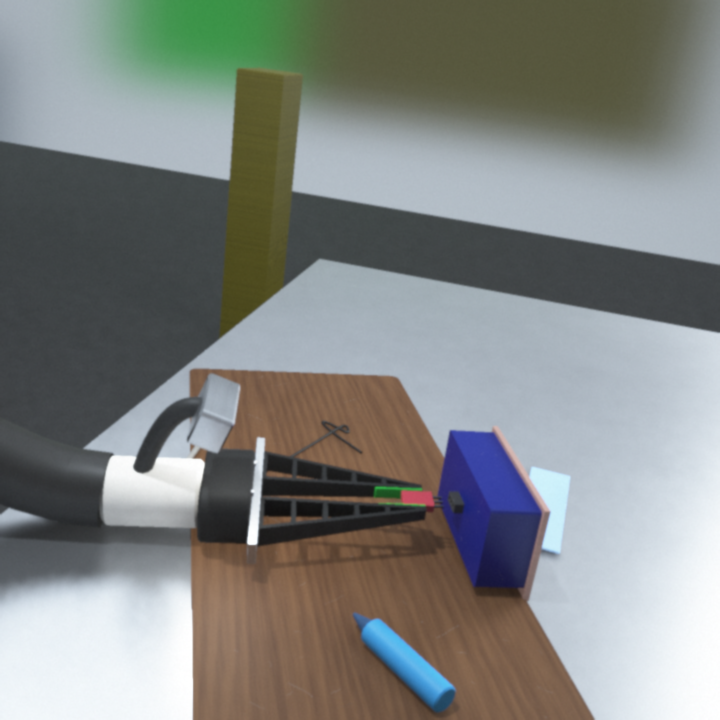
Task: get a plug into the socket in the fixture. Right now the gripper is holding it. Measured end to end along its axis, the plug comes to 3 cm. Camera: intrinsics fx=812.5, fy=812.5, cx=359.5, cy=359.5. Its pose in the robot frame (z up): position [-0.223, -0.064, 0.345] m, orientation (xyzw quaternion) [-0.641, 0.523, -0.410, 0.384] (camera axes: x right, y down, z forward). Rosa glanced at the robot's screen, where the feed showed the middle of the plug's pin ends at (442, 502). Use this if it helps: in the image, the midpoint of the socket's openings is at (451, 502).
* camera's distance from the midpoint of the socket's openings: 61.1 cm
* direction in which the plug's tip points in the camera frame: [0.99, 0.05, 0.10]
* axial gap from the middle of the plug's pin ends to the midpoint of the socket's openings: 6 mm
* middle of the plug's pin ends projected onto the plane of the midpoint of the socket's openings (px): (450, 502)
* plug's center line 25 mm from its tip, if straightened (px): (409, 501)
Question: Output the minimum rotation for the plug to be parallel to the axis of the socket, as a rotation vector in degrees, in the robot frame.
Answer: [2, 1, 4]
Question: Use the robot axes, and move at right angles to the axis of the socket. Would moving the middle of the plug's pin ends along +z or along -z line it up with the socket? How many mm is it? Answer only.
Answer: +z, 1 mm
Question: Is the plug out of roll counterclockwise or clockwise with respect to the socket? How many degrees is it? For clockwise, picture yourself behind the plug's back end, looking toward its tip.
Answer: Unclear from this view: somewhere between 15° clockwise and 14° counterclockwise. I'd look again from closer, or from another side.
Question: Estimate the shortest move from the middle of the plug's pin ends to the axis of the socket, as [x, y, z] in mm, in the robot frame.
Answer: [-1.2, -0.3, 1.3]
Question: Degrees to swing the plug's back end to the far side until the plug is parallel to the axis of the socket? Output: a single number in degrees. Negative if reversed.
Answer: -4
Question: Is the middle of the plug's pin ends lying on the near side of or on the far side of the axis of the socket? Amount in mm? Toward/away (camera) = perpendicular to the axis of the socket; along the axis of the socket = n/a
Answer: Hard to tell from this view: somewhere between 6 mm to the near side and 6 mm to the far side. A closer look or another angle would help.
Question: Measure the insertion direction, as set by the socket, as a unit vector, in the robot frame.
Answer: [0.25, -0.97, 0.00]
